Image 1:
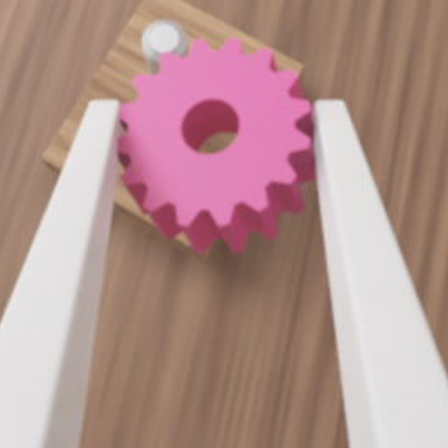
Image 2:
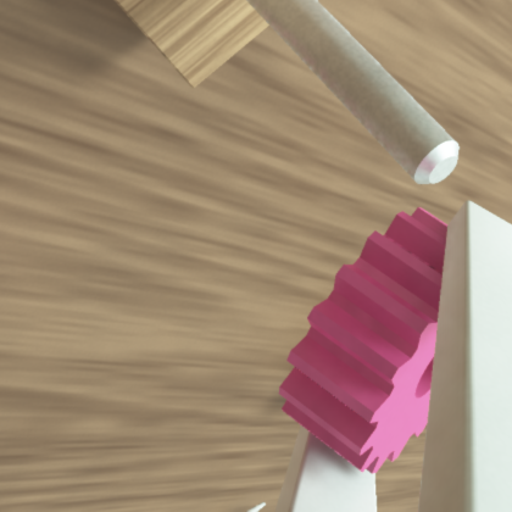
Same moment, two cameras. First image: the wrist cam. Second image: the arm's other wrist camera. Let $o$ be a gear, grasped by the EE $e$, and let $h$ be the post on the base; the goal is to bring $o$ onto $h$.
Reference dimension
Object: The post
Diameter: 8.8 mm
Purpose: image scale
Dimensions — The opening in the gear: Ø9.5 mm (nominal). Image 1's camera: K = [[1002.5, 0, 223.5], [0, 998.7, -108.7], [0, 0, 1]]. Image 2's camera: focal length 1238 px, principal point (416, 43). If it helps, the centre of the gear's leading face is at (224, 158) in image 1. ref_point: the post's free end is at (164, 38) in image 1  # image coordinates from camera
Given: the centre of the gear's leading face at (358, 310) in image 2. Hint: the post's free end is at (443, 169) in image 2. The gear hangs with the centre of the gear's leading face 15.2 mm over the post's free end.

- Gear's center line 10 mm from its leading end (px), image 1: (213, 134)
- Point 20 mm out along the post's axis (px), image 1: (157, 2)
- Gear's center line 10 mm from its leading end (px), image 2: (418, 353)
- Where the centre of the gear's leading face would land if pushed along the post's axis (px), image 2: (293, 233)
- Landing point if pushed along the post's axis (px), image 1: (224, 176)
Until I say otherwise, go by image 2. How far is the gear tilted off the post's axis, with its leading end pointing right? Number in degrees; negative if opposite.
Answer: -14
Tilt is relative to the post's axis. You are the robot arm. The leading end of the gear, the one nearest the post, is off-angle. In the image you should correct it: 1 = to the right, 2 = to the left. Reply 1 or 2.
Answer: 1
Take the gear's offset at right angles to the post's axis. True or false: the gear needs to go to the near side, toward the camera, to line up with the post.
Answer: False
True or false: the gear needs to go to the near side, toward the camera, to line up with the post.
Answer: False
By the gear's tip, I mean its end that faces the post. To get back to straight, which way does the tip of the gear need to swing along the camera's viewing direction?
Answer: Away from the camera
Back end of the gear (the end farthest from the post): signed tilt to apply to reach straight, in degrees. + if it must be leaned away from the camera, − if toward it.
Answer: -5°
